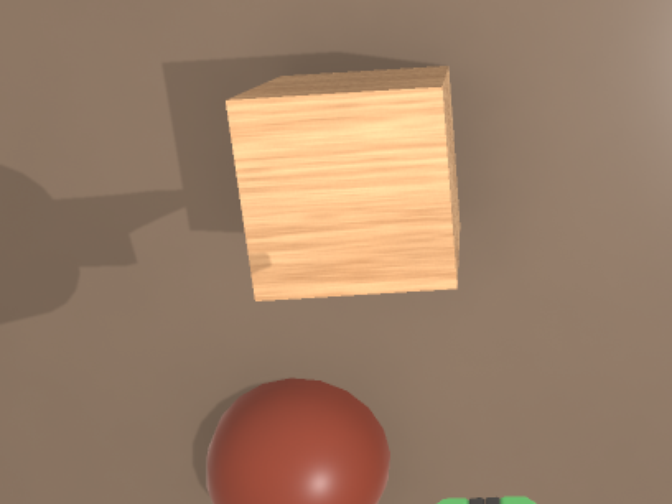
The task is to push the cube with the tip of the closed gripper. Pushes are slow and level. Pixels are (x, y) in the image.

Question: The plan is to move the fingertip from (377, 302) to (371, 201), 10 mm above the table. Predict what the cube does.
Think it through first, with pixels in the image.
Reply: In the image, it goes mostly up.
The center of mass is at (360, 172). Projected to the push's height, it's at (369, 159).
The push's line passes through the center of mass.
Pushing up, through the center of mass, slides it with almost no turn.
Answer: It slides along with almost no turn.
